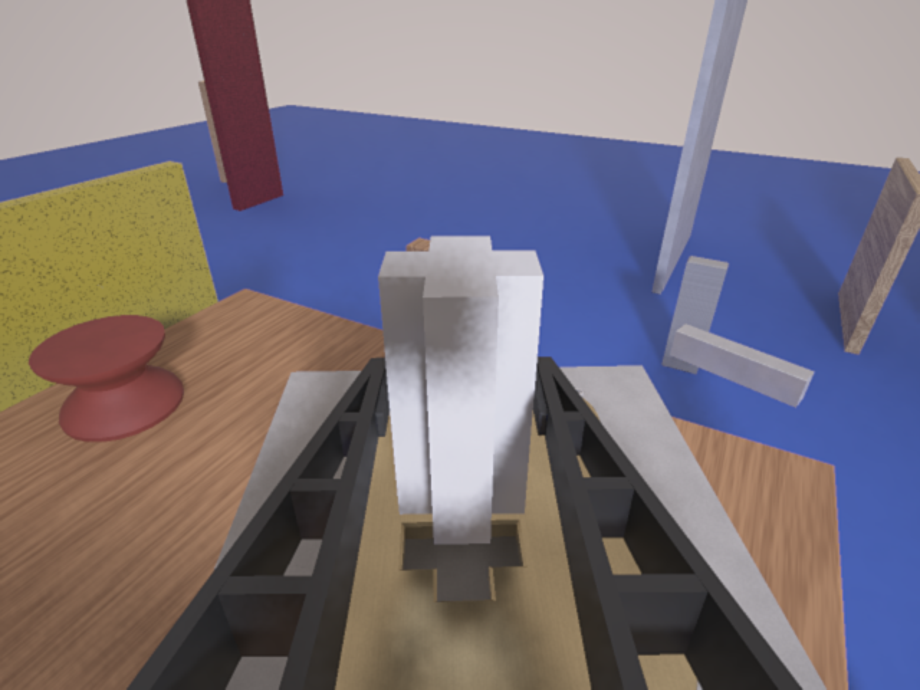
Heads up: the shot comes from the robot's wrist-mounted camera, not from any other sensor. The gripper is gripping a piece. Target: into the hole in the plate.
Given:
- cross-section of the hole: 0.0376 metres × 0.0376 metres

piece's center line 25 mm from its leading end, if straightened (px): (462, 433)
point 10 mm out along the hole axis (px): (462, 522)
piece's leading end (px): (461, 494)
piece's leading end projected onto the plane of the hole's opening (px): (461, 530)

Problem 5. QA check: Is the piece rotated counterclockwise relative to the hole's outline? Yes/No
No

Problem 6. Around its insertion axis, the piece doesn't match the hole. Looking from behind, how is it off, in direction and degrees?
Clockwise by 2.1°
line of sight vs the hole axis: 37.5°

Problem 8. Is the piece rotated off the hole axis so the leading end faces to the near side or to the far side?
near side

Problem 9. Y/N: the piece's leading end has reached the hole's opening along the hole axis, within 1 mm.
no
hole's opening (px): (461, 543)

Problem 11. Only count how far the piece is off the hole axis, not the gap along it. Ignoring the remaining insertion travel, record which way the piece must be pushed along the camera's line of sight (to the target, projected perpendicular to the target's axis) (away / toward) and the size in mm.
Toward, 5 mm

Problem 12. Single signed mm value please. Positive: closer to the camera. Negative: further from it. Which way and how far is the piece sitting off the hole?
-5
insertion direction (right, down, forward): [0.00, 0.85, 0.53]
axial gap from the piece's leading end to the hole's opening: 17 mm
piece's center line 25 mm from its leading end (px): (461, 431)
